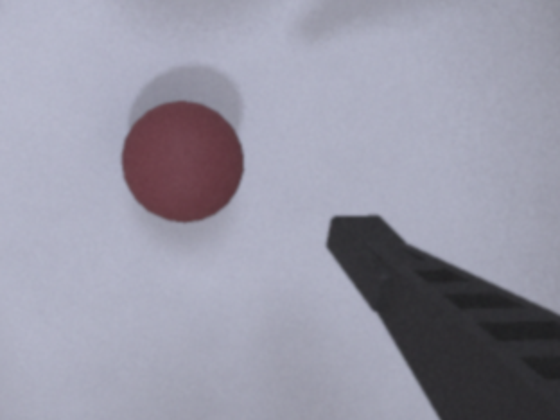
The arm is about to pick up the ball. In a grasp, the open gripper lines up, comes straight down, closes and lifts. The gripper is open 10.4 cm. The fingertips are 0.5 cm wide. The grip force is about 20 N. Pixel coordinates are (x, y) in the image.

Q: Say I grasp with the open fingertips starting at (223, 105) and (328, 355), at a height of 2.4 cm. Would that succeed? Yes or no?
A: No
